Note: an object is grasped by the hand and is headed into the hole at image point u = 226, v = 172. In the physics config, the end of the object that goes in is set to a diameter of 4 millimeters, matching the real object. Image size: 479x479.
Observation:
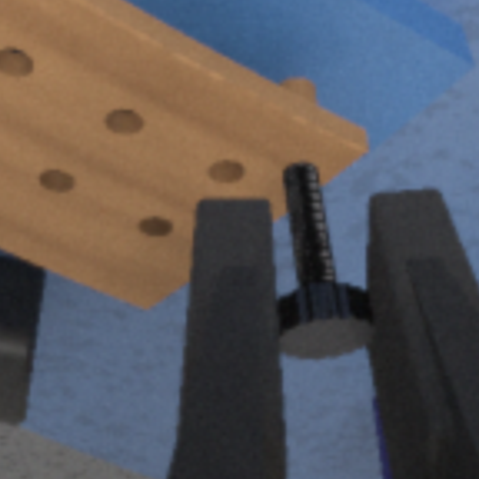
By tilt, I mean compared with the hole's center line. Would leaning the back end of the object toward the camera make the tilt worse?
No
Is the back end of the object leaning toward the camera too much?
No
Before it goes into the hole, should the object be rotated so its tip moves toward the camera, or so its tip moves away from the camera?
It should be rotated so its tip moves away from the camera.
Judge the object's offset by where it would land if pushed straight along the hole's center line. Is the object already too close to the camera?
Yes
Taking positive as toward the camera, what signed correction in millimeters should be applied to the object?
-7.0 mm
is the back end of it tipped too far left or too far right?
right
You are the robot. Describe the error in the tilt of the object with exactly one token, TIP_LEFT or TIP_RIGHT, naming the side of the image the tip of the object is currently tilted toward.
TIP_LEFT
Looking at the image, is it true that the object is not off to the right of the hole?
No
